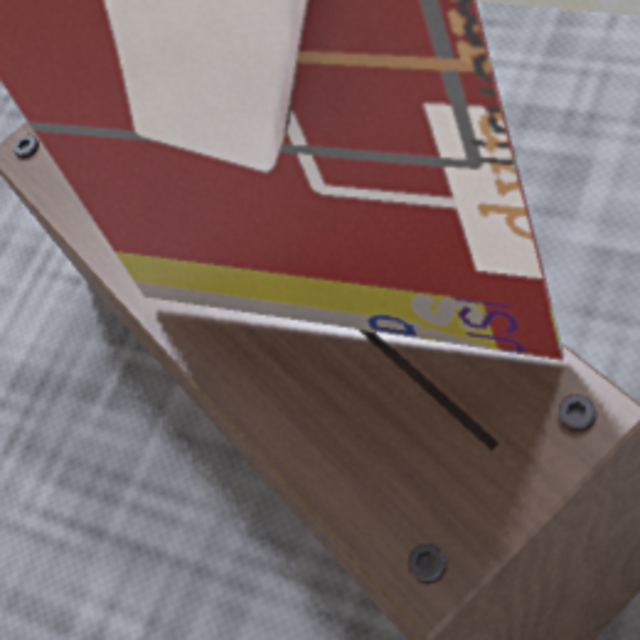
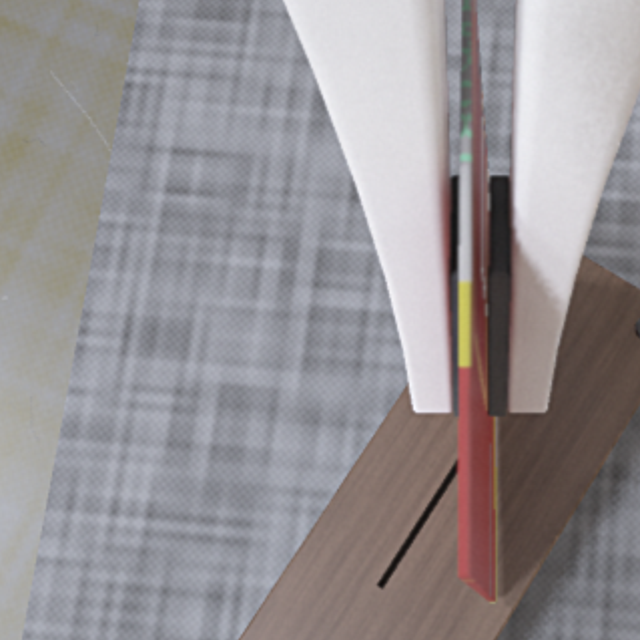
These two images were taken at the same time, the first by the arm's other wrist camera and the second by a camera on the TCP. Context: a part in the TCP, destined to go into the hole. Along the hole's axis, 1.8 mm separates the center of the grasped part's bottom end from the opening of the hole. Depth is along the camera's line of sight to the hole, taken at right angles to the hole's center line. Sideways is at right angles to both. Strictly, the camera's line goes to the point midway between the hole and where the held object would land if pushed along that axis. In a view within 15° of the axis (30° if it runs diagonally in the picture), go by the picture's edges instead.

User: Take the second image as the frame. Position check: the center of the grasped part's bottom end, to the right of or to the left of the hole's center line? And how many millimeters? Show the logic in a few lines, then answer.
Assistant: Tip at (493, 430), hole at (472, 441)
Gap along the axis ≈ 1.8 mm
Pushed straight in, it lands at (493, 431)
Its miss has a component of 20.9 px right
Scale that way ≈ 6.19 px/mm
Offset = 20.9 / 6.19 = 3.4 mm
Answer: right, 3.4 mm
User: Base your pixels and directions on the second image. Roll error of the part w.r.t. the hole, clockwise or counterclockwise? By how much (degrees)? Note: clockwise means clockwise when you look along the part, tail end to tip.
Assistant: counterclockwise, 32°
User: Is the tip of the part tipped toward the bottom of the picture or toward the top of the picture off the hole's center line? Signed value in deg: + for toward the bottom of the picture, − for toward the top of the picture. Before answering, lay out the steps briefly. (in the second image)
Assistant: Tip at (493, 430)
50 mm back along its center line: (482, 349)
If it were straight, that would be at (495, 359)
The difference has a component of 10.3 px toward the top of the picture
At about 8.58 px/mm, that's 10.3 / 8.58 = 1.2 mm
Its tail end leans asin(1.2 / 50) = 1° that way, so its tip points toward the bottom of the picture
Answer: 1
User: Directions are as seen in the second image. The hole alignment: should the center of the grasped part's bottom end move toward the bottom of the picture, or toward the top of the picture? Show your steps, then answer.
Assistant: Tip at (493, 430), hole at (472, 441)
Gap along the axis ≈ 1.8 mm
Pushed straight in, it lands at (493, 431)
Its miss has a component of 9.9 px toward the top of the picture
Scale that way ≈ 6.15 px/mm
Offset = 9.9 / 6.15 = 1.6 mm
Answer: down
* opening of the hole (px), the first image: (338, 305)
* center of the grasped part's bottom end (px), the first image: (339, 324)
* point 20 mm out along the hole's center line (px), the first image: (289, 216)
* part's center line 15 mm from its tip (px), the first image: (306, 255)
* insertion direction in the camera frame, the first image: [0.34, 0.62, 0.70]
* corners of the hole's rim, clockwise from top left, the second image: (554, 307), (560, 311), (386, 584), (379, 579)
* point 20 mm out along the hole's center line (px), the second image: (470, 420)
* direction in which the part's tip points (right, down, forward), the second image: [0.04, 0.25, 0.97]
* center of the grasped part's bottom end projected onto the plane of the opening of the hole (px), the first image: (343, 331)
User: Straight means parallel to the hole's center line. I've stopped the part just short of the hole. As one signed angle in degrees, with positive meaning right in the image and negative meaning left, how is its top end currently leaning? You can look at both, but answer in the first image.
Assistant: 2°
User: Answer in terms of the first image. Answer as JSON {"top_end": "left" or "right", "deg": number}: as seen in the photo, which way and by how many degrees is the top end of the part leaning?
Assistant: {"top_end": "right", "deg": 2}
